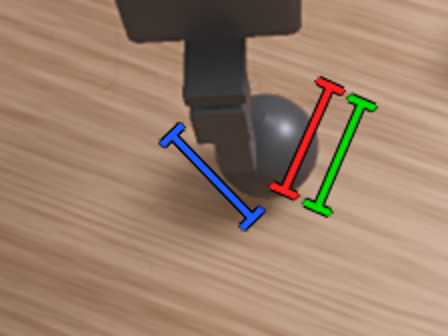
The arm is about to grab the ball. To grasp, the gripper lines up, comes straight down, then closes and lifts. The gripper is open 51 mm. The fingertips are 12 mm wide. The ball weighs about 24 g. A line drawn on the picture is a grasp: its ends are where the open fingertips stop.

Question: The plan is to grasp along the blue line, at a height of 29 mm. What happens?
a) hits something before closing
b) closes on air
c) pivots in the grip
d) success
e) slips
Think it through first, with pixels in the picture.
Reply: Open fingertips: [172, 135] and [252, 218]
Way in: clear.
Between the pads: nothing. They close 1 mm to the side of it.
Answer: b
